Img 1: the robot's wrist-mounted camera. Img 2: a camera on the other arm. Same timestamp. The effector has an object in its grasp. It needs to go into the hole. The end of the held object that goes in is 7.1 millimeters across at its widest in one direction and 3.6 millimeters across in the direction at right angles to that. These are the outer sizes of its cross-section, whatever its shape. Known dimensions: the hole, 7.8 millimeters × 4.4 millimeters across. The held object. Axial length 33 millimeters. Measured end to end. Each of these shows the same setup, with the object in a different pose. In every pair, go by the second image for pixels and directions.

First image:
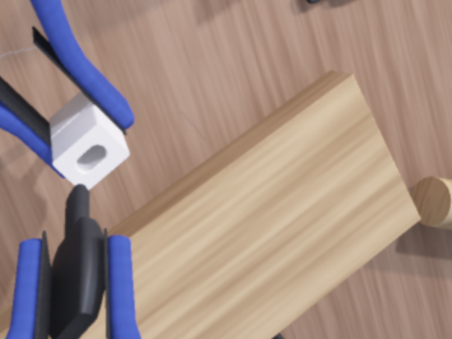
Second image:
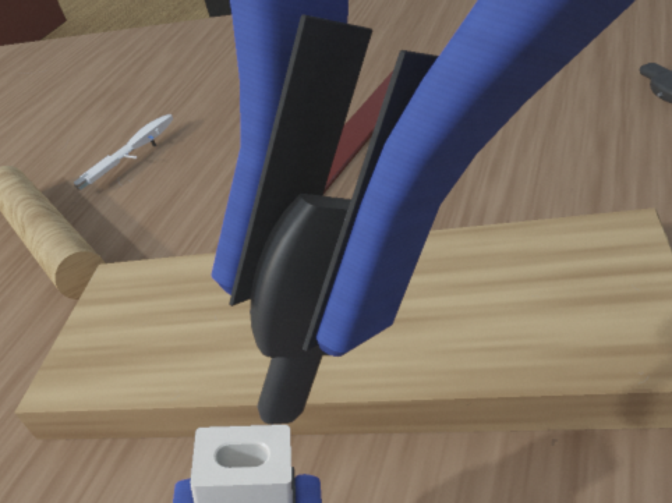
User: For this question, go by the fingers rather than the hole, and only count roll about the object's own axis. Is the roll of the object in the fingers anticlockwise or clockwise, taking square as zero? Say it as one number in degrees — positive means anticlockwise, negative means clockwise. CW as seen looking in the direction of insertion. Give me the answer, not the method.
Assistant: -29
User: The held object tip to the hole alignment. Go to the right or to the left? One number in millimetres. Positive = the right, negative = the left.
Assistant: -5.5
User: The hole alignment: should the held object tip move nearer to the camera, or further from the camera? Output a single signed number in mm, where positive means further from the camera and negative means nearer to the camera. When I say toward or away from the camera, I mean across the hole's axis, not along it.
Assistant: -0.2
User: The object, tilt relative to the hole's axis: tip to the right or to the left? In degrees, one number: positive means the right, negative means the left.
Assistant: -17
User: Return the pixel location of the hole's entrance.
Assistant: [242, 454]
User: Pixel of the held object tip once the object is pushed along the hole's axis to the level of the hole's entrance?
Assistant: [278, 450]
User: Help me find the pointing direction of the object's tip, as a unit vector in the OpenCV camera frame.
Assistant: [-0.27, 0.84, 0.48]
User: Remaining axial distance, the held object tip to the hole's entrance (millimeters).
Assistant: 7.2 mm

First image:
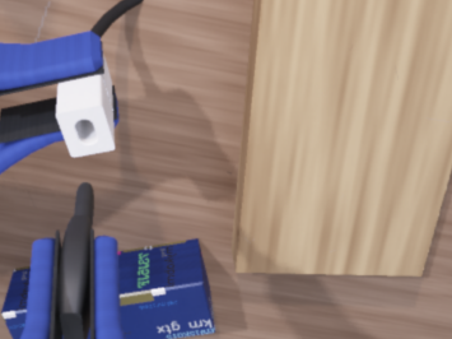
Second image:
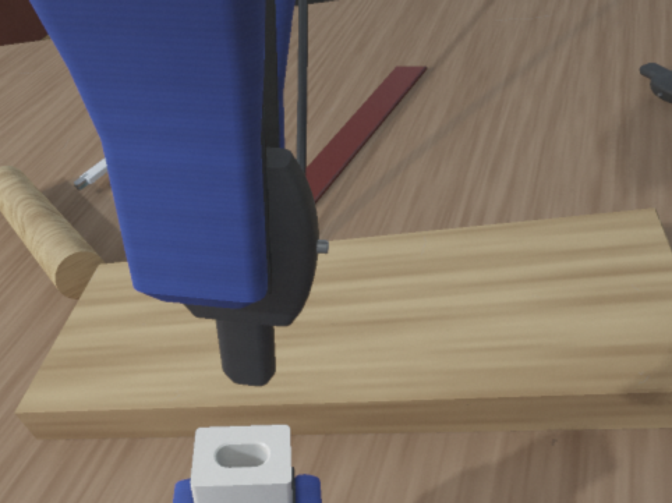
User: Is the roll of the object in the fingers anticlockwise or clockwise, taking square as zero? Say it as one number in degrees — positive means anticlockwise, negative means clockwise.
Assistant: 0
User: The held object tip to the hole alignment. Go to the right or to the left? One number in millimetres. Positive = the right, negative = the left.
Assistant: -2.1
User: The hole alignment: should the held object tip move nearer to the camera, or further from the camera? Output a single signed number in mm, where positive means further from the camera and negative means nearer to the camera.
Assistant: 0.6
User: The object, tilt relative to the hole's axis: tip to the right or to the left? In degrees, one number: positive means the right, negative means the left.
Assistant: 1
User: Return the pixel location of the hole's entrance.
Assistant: [242, 454]
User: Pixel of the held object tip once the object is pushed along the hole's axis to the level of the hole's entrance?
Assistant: [256, 456]
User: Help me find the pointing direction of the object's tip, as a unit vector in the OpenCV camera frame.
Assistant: [0.01, 0.71, 0.71]
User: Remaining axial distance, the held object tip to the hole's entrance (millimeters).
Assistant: 16.3 mm

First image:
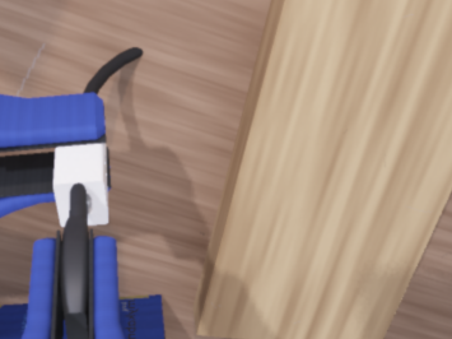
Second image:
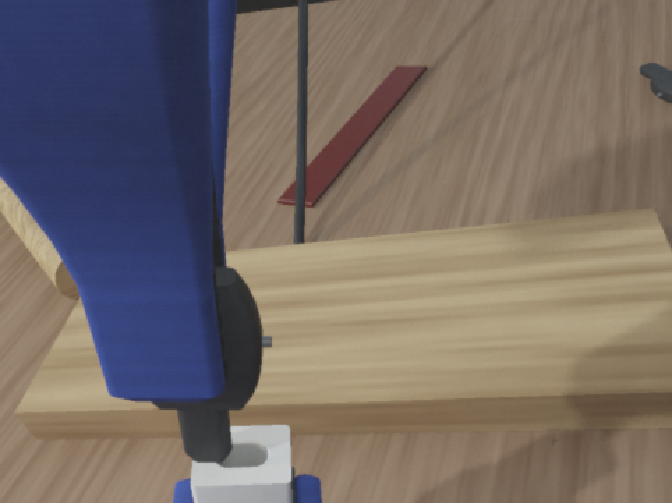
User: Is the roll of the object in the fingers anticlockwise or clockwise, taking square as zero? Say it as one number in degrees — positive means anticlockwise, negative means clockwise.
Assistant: 0
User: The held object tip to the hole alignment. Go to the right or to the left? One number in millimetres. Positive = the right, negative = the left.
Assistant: 4.8
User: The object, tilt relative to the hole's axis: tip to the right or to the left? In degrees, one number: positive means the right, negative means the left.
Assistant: 0
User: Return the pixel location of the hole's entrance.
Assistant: [242, 454]
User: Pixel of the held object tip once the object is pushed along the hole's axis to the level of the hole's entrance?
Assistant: [209, 456]
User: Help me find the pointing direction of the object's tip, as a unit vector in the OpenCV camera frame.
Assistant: [0.00, 0.76, 0.65]
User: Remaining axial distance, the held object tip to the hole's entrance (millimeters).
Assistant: 0.2 mm

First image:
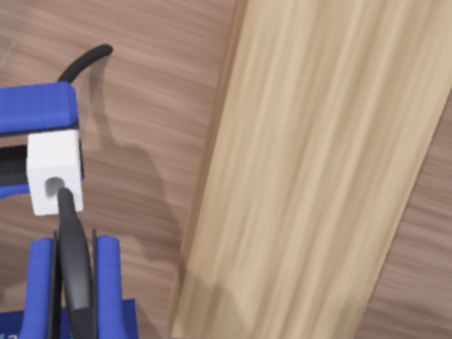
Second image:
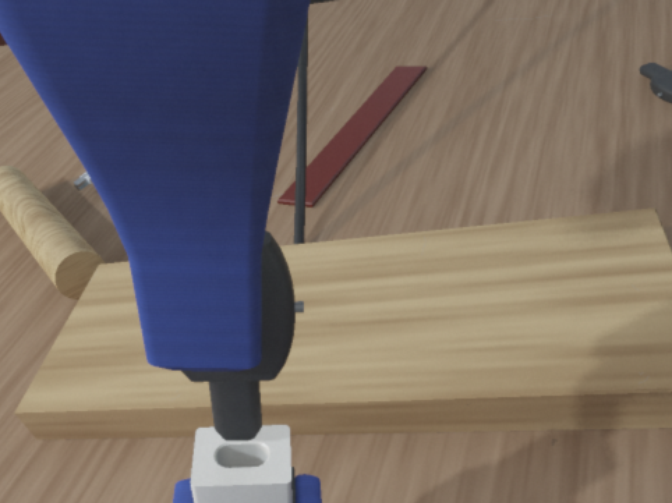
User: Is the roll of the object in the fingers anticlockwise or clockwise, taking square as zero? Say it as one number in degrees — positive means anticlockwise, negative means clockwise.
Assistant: 0
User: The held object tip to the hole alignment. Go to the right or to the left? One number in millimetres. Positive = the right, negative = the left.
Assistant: 0.1
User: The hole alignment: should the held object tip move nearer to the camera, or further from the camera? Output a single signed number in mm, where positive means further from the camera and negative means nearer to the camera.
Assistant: -2.0
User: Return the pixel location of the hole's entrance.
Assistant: [242, 454]
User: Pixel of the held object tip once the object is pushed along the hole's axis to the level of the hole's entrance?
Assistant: [240, 444]
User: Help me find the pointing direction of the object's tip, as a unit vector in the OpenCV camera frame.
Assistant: [0.01, 0.81, 0.59]
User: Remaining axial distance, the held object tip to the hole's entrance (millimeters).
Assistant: 2.2 mm

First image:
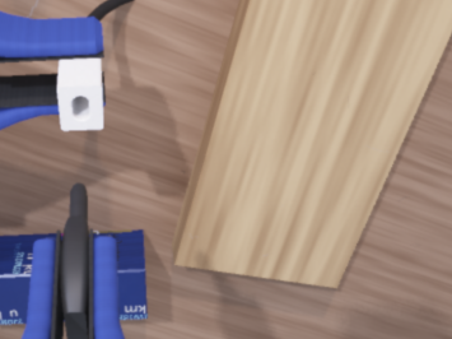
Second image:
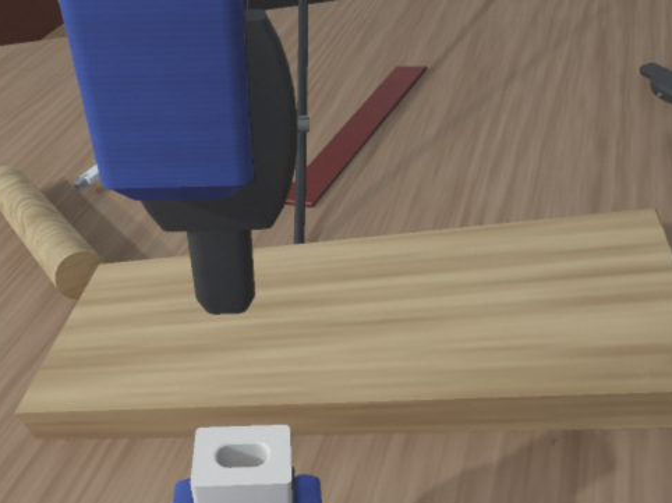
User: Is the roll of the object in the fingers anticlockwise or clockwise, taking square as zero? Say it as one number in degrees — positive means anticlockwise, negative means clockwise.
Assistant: 0
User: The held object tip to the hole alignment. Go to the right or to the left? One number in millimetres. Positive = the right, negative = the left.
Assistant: 0.0
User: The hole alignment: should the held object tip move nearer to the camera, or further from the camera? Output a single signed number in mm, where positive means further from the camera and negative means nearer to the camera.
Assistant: 0.0
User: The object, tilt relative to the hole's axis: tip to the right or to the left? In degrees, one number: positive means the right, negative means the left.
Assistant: 0
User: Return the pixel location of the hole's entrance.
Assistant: [242, 454]
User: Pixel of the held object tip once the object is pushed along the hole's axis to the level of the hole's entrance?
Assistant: [242, 454]
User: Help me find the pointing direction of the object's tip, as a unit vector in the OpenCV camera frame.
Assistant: [0.01, 0.75, 0.66]
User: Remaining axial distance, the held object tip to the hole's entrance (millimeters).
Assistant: 27.9 mm
